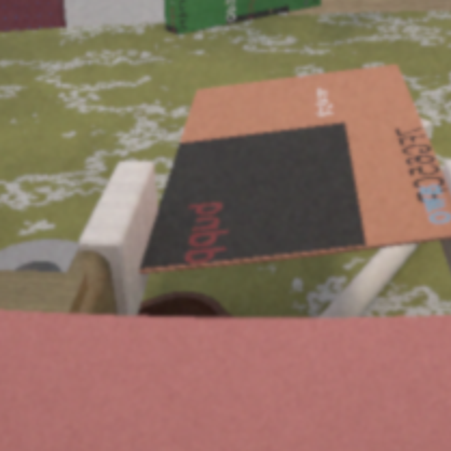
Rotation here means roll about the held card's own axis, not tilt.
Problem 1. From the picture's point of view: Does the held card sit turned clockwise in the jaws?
No

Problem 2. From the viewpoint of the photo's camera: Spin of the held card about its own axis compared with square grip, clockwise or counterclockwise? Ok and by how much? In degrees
Counterclockwise, 7 degrees

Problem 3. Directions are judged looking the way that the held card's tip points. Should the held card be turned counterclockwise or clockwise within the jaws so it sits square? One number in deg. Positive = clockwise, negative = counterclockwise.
7
